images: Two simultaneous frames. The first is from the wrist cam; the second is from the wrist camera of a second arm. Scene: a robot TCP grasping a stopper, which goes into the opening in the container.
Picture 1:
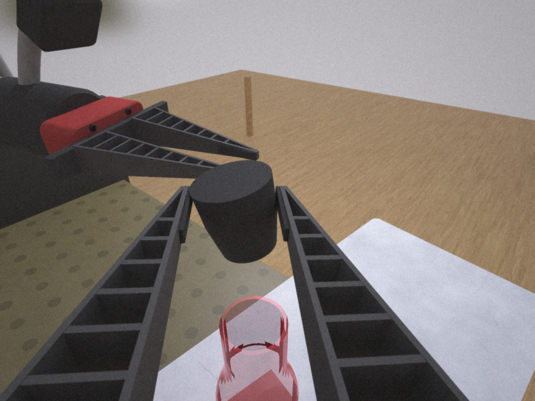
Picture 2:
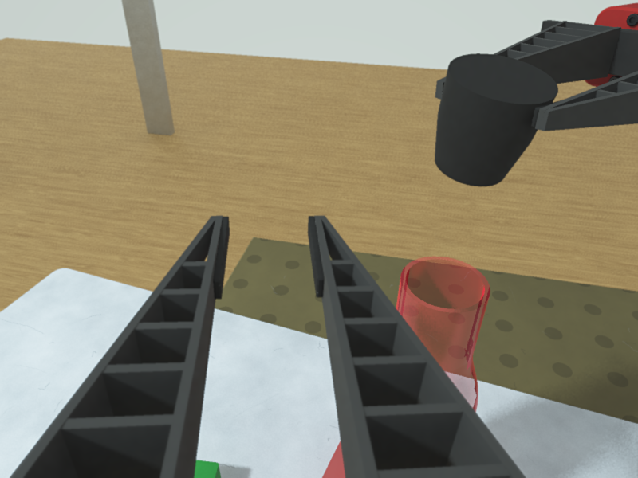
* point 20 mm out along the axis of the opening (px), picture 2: (453, 242)
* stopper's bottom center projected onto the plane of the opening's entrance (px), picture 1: (253, 322)
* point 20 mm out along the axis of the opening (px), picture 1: (252, 296)
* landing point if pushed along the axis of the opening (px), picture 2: (444, 283)

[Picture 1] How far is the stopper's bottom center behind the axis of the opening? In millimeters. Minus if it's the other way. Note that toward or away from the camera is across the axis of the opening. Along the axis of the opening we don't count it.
0.3
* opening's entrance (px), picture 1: (253, 322)
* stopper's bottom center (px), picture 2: (469, 164)
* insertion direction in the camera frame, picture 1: [0.01, 0.84, 0.54]
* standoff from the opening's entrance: 53.3 mm
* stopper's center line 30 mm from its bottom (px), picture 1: (232, 184)
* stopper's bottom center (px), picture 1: (249, 243)
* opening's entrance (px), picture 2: (444, 282)
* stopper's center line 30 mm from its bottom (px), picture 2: (499, 83)

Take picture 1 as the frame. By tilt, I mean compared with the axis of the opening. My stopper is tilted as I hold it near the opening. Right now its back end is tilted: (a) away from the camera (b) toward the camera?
a

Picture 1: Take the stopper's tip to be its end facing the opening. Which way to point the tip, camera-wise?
Away from the camera.
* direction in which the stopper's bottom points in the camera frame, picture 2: [-0.09, 0.72, 0.69]
